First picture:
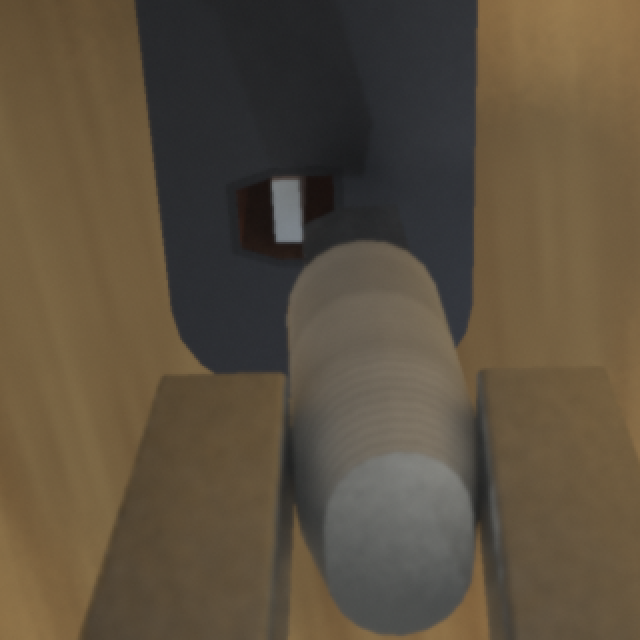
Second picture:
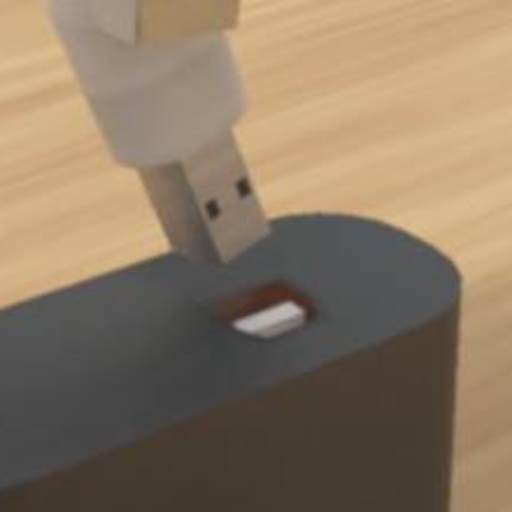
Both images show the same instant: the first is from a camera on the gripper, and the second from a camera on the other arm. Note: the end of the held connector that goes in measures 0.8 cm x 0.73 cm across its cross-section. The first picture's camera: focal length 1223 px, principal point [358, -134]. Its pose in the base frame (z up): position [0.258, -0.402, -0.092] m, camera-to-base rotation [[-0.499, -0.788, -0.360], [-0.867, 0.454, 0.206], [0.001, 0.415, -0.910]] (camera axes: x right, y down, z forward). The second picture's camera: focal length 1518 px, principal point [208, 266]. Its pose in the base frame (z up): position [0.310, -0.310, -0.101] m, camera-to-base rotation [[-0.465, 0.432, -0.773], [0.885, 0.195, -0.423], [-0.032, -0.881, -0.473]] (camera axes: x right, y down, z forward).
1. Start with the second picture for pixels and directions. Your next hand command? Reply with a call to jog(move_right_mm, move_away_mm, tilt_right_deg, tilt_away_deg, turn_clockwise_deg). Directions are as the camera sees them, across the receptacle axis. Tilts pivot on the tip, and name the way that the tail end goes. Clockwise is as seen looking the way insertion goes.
jog(3.7, -3.8, 17, 6, 0)
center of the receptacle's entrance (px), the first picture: [286, 218]
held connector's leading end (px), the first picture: [350, 255]
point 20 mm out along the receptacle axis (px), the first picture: [271, 421]
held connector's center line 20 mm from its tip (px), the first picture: [374, 397]
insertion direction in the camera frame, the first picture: [0.00, -0.41, 0.91]
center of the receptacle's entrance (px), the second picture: [268, 310]
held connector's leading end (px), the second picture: [226, 238]
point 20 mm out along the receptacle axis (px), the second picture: [265, 105]
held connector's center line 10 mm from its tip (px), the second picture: [189, 148]
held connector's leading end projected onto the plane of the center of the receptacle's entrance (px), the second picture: [227, 290]
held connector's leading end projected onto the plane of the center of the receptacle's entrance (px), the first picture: [351, 208]
